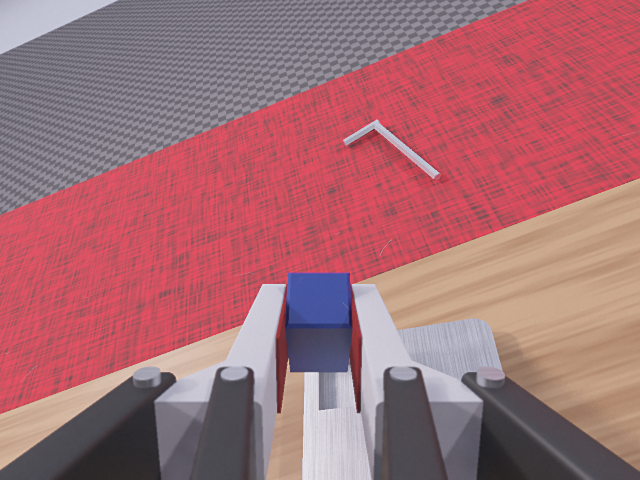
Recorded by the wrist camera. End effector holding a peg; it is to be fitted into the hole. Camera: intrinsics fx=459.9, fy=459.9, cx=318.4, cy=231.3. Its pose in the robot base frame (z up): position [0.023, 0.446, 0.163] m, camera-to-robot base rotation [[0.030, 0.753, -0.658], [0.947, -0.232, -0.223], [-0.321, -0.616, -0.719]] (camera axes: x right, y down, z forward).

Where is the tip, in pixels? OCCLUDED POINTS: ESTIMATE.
(318, 347)
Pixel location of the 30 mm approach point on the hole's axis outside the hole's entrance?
(315, 343)
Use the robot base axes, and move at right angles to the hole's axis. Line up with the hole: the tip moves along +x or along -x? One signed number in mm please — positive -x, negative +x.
-0.3
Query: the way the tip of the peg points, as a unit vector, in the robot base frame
[-0.02, -0.32, -0.95]
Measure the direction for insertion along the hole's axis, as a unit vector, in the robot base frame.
[0.00, 0.00, -1.00]
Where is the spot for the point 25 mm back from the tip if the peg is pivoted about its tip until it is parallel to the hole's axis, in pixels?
(289, 307)
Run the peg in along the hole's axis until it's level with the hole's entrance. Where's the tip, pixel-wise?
(343, 380)
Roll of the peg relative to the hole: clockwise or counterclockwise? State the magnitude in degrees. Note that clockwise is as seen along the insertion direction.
0.0°
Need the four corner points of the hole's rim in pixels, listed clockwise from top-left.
(318, 360), (366, 353), (370, 404), (318, 410)
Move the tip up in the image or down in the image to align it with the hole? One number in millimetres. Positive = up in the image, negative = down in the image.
-0.3
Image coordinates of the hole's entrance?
(343, 381)
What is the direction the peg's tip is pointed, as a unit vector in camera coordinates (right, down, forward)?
[0.00, 0.64, 0.77]
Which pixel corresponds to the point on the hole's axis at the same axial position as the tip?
(318, 348)
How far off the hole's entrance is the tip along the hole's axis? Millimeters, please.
26.9 mm
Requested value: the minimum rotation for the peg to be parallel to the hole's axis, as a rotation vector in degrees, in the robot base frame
[19, -1, 0]
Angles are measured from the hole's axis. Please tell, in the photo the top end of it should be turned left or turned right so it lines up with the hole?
left
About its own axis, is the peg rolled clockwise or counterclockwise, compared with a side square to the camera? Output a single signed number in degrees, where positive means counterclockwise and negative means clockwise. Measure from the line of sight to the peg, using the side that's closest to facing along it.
0.0
